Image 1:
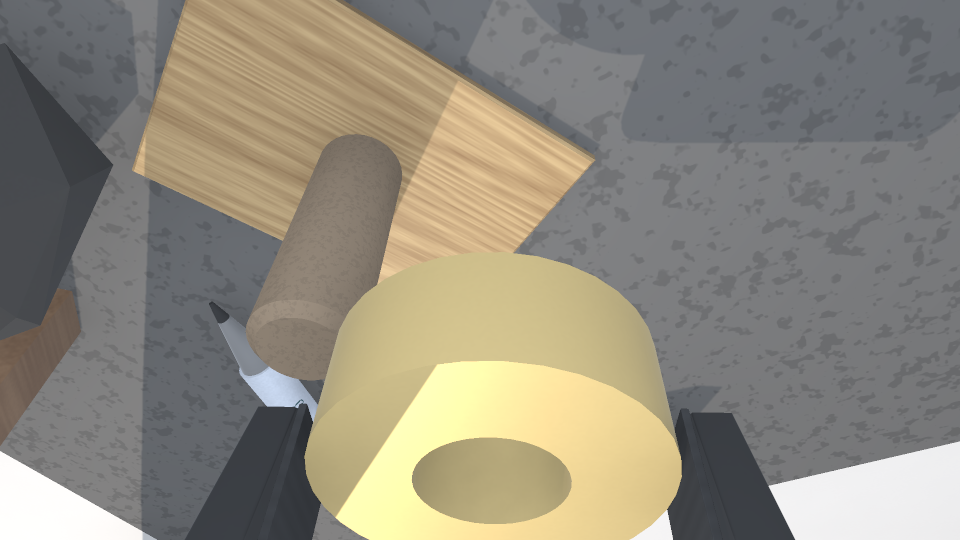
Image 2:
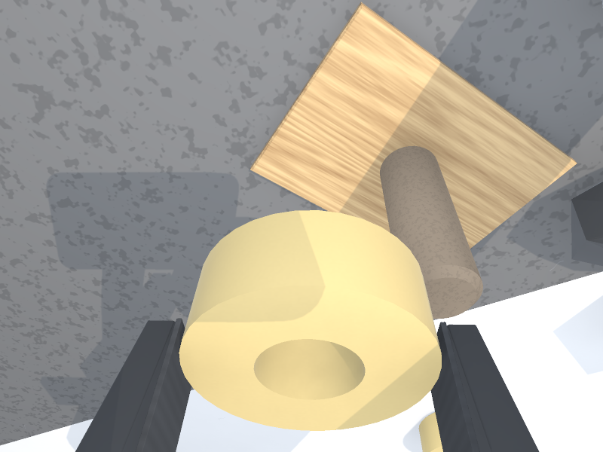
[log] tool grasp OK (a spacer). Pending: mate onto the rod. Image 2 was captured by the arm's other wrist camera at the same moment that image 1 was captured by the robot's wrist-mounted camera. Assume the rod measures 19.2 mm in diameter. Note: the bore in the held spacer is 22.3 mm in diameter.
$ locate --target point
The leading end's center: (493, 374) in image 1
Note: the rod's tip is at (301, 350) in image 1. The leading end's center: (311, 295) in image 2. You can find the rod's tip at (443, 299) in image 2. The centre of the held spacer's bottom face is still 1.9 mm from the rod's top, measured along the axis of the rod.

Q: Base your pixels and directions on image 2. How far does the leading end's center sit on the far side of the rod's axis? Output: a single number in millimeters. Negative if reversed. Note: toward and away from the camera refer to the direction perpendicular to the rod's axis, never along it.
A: -8

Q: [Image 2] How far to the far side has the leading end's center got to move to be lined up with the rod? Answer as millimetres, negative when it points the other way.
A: 8
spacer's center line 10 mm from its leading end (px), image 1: (492, 425)
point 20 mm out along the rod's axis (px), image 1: (266, 456)
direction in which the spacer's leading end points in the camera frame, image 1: [0.03, -0.65, 0.76]
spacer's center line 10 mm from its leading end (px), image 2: (310, 330)
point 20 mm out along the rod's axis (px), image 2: (464, 374)
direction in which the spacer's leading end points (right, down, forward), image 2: [0.03, -0.65, 0.76]
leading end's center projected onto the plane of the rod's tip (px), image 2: (311, 289)
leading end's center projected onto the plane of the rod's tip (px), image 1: (494, 364)
